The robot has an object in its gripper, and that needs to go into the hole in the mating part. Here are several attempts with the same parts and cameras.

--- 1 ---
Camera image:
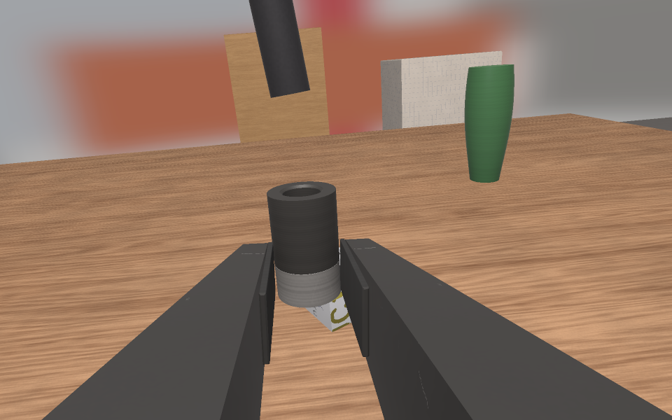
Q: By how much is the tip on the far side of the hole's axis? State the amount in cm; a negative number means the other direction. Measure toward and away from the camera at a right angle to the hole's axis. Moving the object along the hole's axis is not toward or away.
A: -0.15

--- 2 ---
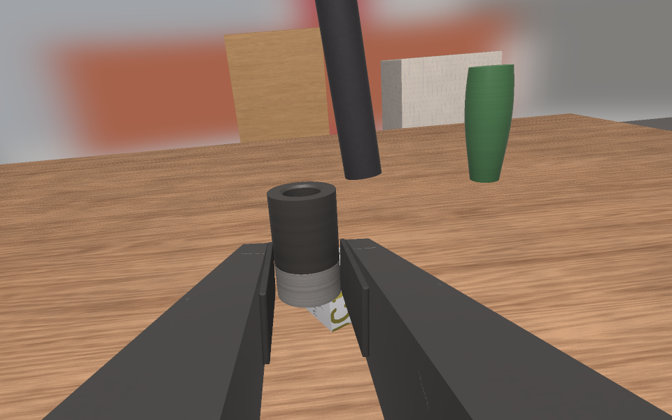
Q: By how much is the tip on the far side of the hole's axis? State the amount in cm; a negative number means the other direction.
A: 0.06

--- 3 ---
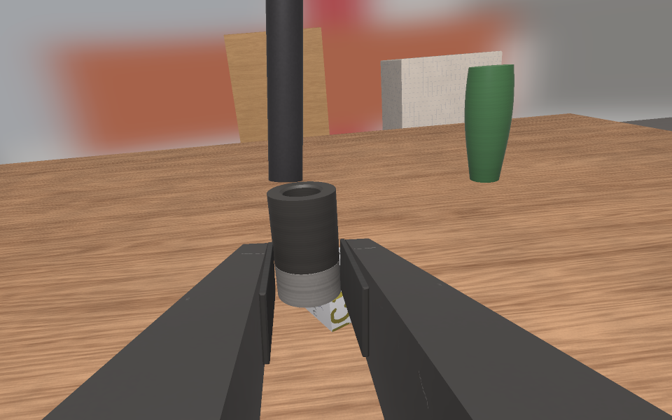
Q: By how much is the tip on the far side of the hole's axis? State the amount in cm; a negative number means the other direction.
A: 1.04

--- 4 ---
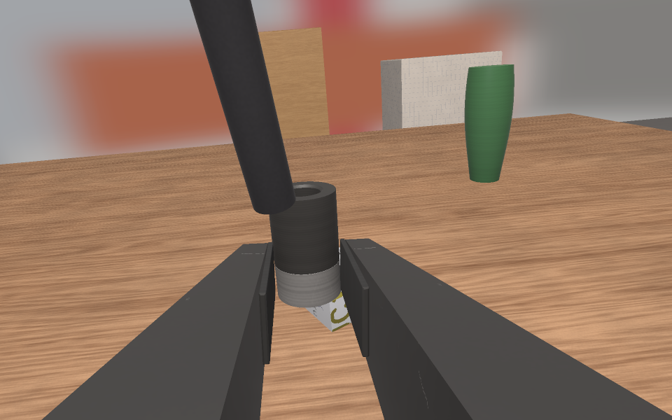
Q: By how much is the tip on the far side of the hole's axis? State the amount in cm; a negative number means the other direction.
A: -1.77

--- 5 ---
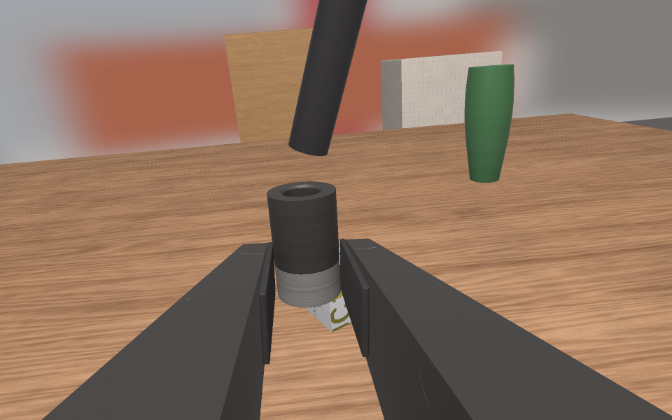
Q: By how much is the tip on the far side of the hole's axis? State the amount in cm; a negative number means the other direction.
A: -0.67

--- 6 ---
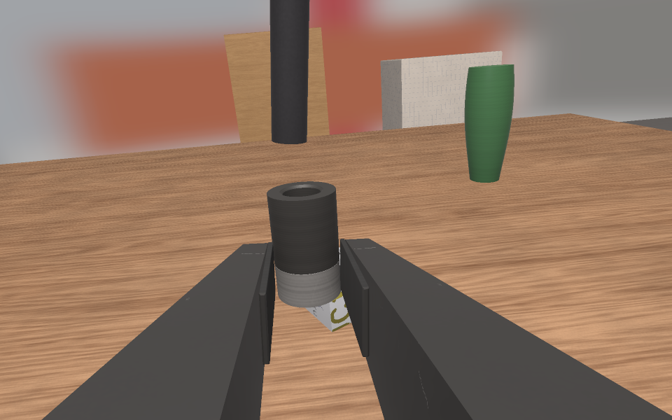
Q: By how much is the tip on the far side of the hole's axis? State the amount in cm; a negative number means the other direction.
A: 0.97

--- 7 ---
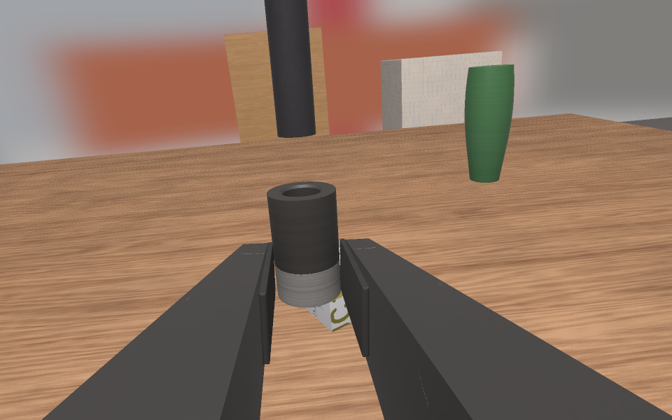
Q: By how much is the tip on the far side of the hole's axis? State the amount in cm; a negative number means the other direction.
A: 0.00

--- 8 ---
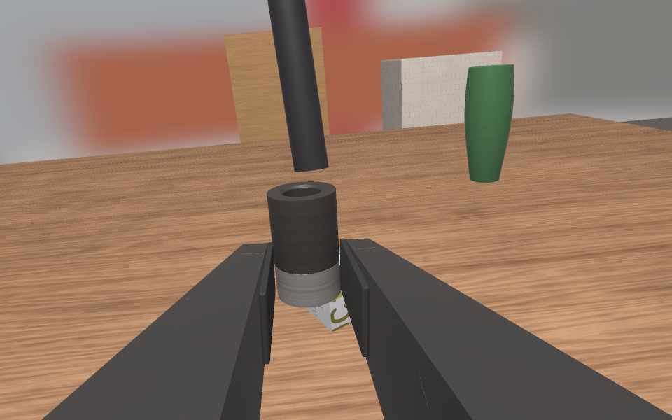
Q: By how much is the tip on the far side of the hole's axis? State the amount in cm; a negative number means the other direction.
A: 0.83
